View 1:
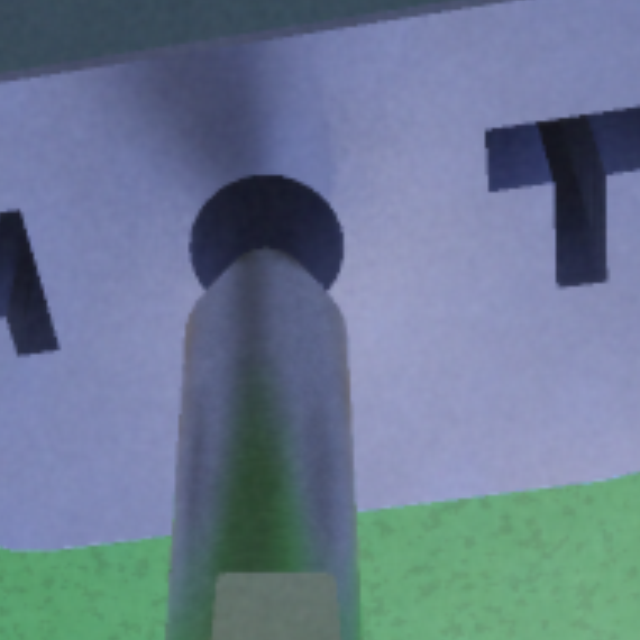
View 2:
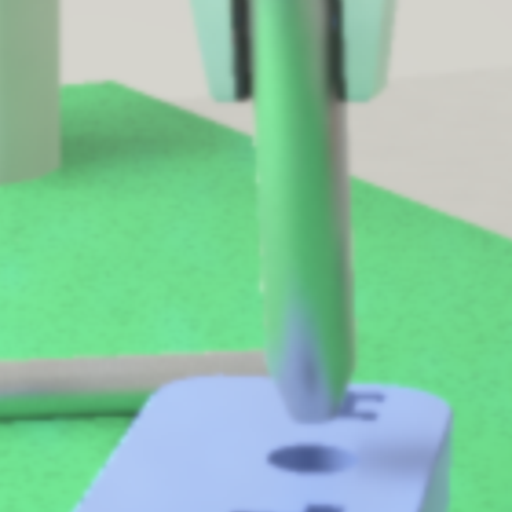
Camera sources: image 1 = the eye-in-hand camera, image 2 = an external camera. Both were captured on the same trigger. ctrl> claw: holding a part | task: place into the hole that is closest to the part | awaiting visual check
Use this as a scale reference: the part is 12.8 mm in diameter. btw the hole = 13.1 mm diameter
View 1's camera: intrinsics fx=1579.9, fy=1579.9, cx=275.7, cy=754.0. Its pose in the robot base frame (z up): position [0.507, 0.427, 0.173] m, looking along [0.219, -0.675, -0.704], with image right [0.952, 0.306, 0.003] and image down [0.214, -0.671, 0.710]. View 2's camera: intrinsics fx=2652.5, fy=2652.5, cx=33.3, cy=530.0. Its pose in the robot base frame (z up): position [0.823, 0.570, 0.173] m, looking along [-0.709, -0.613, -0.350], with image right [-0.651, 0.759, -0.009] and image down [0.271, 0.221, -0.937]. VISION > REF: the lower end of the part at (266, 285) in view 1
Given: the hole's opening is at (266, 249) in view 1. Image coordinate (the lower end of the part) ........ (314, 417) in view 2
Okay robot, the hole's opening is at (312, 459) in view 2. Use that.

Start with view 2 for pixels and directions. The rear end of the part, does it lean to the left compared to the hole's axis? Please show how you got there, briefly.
Leading end at (314, 417)
50 mm back along its center line: (298, 65)
If it were straight, that would be at (324, 66)
The difference has a component of 25.9 px to the left
At about 7.4 px/mm, that's 25.9 / 7.4 = 3.5 mm
Its rear end leans asin(3.5 / 50) = 4° that way, so its leading end points to the right
Final answer: yes
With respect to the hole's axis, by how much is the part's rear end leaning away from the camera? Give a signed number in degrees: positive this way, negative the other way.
1
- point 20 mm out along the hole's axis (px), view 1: (266, 378)
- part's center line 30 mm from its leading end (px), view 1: (264, 532)
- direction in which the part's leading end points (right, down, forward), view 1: [0.00, -0.76, 0.65]
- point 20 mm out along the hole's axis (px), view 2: (316, 324)
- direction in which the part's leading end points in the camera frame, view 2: [0.08, 0.94, 0.32]
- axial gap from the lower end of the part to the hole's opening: 6.3 mm
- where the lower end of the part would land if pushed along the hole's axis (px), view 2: (312, 459)
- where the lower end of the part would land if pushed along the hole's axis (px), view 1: (266, 248)
